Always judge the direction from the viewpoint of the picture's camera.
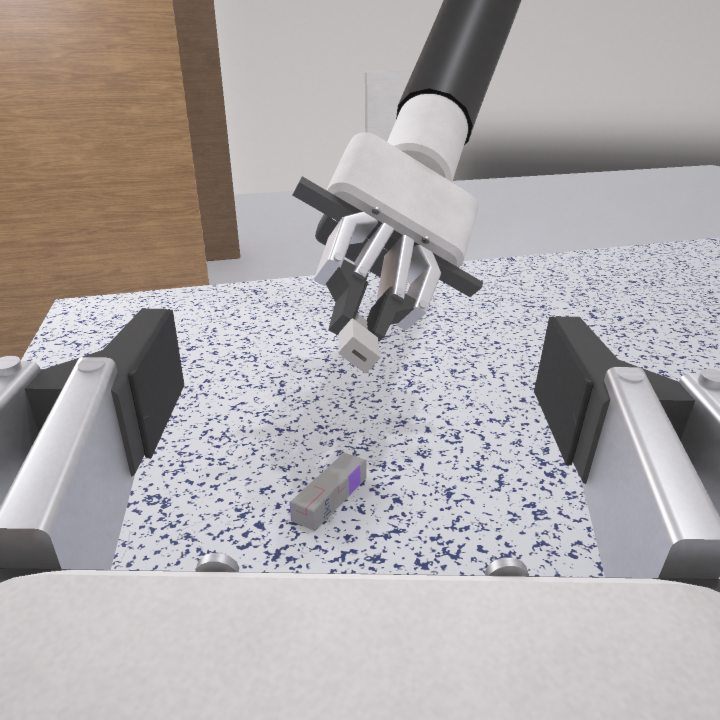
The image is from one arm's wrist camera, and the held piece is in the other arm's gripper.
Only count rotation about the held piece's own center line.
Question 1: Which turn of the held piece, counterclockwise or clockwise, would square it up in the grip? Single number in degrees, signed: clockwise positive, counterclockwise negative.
-10
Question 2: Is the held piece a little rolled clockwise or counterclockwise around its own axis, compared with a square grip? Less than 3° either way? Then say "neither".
Clockwise
